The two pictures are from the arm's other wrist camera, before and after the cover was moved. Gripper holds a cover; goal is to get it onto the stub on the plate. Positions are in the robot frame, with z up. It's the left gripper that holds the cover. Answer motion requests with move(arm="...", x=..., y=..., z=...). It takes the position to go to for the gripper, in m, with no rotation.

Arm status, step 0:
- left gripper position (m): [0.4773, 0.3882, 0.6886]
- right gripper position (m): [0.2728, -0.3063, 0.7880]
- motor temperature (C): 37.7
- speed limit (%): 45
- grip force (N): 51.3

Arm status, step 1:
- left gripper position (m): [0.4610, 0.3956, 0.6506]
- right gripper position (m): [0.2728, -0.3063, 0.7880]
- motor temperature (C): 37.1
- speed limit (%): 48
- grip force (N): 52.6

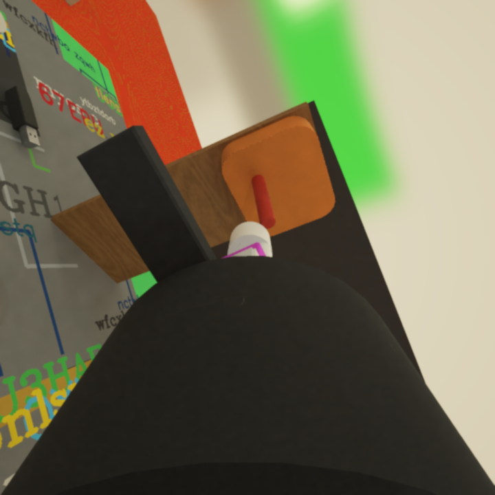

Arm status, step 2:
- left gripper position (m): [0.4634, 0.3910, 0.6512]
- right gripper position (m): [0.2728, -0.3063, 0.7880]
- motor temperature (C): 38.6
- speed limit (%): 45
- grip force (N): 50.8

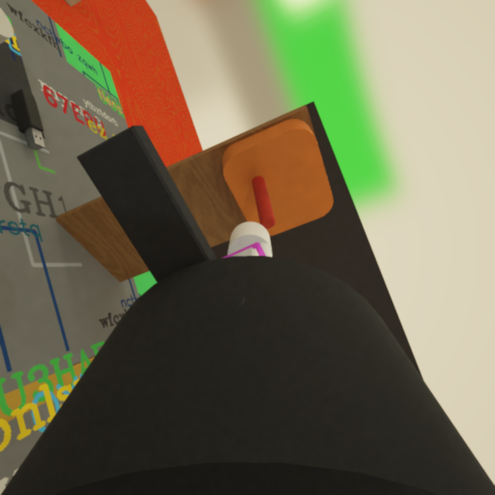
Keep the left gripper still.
move(arm="left", x=0.4634, y=0.3910, z=0.6512)

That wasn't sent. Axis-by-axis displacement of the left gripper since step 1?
[0.0024, -0.0046, 0.0006]
